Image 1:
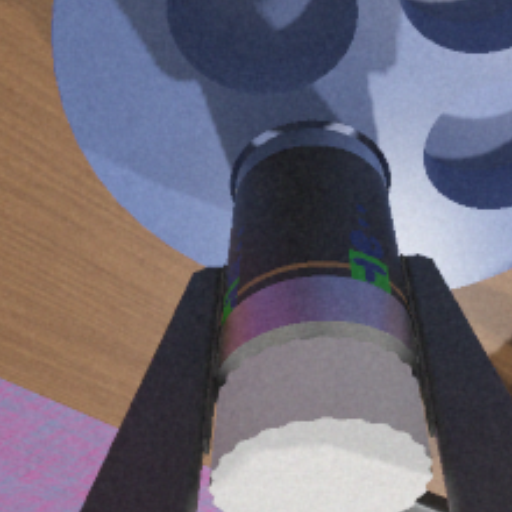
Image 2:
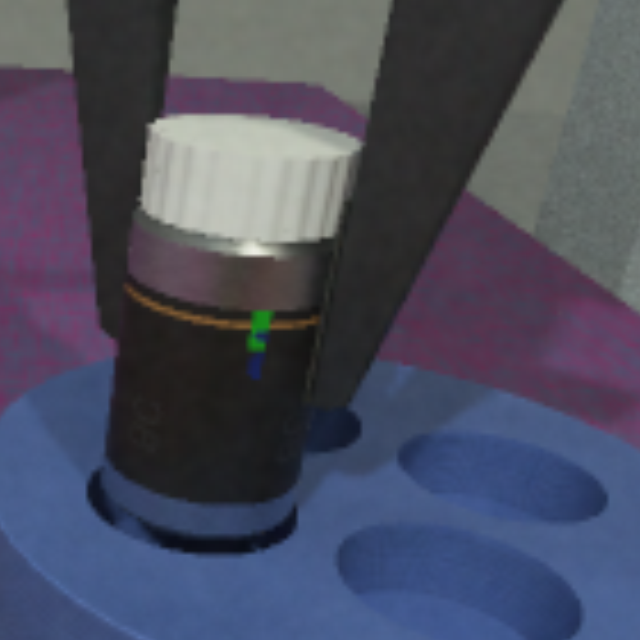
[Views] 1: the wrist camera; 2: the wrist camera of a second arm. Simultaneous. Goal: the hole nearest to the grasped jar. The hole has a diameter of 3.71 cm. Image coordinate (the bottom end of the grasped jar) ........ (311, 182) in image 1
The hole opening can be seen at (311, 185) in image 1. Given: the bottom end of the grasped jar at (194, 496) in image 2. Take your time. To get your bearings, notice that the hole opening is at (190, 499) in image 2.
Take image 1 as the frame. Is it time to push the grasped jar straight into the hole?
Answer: Not yet. Move the grasped jar 1.3 mm further from the camera. Then push it straight in.
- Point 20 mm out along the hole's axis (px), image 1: (313, 252)
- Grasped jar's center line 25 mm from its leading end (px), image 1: (314, 269)
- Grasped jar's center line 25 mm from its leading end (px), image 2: (216, 366)
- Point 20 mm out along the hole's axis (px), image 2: (207, 396)
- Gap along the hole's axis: 0.2 mm
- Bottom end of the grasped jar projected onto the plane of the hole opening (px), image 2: (194, 497)
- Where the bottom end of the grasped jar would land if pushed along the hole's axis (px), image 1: (310, 181)
